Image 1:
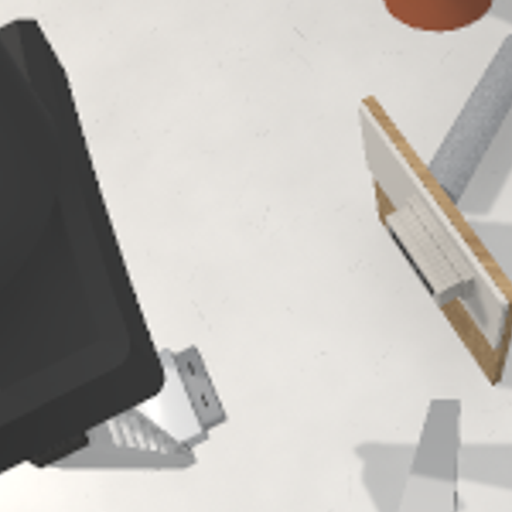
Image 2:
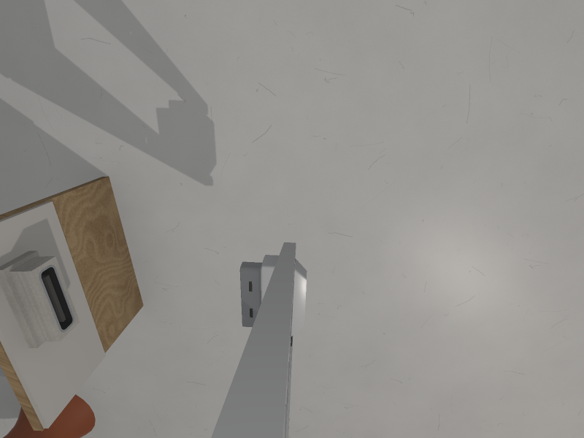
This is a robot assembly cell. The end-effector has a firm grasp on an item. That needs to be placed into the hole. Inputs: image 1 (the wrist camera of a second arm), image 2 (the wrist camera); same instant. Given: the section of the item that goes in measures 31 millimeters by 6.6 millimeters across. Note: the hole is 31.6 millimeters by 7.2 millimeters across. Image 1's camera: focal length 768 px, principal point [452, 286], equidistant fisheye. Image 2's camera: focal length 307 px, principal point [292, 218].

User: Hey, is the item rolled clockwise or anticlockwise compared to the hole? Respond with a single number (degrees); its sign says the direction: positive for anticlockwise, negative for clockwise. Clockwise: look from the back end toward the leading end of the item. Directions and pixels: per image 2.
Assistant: 0
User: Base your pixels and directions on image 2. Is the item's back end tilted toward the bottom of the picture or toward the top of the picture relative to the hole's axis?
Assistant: down
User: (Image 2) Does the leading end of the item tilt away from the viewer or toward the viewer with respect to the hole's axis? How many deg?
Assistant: toward, 2°
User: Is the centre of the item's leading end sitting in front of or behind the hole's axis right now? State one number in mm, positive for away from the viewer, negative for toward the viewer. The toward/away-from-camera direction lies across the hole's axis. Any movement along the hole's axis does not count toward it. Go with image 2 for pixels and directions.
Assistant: -2.3
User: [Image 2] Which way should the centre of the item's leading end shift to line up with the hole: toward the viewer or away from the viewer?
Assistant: away
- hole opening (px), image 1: [412, 262]
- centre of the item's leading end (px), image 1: [210, 381]
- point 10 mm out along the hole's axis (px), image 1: [389, 275]
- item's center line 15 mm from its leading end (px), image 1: [174, 399]
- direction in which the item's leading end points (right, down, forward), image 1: [0.88, -0.43, 0.20]
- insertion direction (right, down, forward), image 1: [0.84, -0.49, 0.23]
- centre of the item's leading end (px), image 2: [242, 294]
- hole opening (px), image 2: [57, 299]
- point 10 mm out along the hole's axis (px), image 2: [78, 298]
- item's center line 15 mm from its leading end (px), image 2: [276, 296]
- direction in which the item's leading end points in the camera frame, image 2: [-1.00, -0.04, 0.04]
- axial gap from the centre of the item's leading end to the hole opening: 87.8 mm
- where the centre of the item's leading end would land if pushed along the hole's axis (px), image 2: [54, 296]
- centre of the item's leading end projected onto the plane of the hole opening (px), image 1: [415, 265]
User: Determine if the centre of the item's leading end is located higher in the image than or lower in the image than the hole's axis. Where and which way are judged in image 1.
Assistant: lower
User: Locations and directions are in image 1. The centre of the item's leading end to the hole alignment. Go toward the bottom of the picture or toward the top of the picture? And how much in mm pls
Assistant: up, 1.6 mm
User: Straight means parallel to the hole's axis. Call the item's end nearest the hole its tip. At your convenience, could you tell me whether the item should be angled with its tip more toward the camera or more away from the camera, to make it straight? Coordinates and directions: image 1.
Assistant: Away
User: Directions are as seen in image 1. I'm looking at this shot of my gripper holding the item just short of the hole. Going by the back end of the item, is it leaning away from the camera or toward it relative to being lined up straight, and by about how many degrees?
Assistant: Away from the camera, 2°
